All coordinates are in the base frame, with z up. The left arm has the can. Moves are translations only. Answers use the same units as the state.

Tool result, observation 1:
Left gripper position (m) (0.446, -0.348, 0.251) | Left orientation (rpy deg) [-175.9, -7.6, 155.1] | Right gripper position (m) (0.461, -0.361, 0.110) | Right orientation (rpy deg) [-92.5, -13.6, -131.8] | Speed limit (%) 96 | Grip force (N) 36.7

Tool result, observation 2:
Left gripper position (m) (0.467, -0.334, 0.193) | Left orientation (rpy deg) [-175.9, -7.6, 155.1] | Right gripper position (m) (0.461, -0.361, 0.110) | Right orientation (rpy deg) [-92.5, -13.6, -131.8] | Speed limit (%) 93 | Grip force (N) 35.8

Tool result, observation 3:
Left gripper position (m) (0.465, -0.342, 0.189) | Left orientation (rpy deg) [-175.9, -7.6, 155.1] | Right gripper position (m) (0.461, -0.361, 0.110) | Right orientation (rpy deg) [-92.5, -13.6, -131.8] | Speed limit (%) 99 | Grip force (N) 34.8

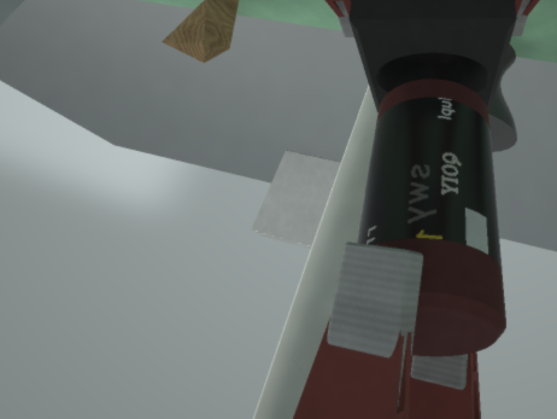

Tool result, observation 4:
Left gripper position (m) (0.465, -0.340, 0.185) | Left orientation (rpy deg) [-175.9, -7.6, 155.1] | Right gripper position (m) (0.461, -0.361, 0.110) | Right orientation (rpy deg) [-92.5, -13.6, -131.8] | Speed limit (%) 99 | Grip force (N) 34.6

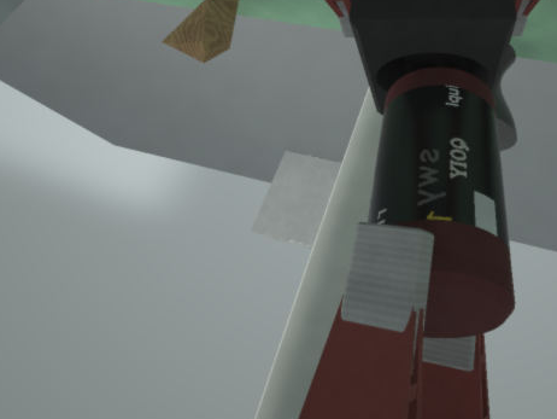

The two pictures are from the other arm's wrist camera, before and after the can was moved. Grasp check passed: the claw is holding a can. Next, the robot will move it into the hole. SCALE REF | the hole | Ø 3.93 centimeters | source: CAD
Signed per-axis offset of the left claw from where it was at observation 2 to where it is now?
(-0.002, -0.006, -0.008)
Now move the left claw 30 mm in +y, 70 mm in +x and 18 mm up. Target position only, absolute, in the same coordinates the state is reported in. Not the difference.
(0.535, -0.310, 0.203)
